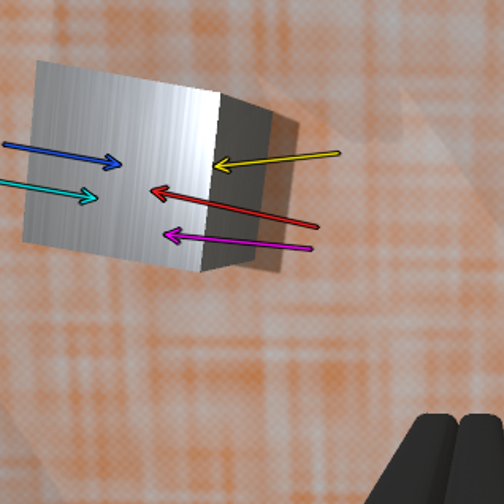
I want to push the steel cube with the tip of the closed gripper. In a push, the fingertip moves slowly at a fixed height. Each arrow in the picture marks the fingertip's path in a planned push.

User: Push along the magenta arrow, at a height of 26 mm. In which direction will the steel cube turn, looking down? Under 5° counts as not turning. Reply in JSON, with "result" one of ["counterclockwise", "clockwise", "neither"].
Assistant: {"result": "clockwise"}
